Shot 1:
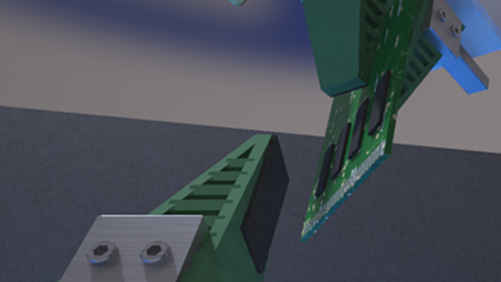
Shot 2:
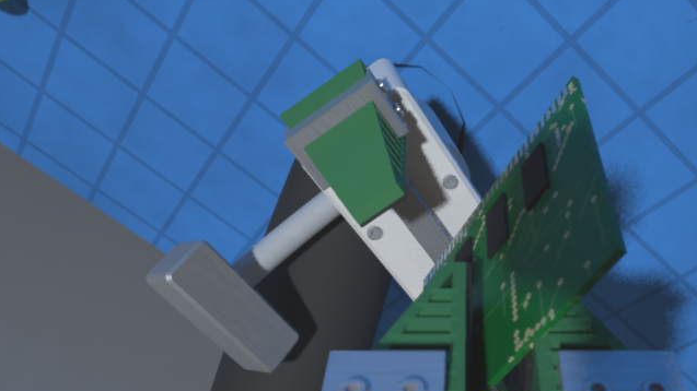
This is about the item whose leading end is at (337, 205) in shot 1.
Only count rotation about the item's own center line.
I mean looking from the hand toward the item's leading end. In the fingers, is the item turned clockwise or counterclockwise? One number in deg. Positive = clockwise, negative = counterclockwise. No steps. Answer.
31

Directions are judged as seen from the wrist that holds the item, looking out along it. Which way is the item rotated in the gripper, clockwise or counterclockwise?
clockwise

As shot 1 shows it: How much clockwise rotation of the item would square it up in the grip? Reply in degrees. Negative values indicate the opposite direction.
31
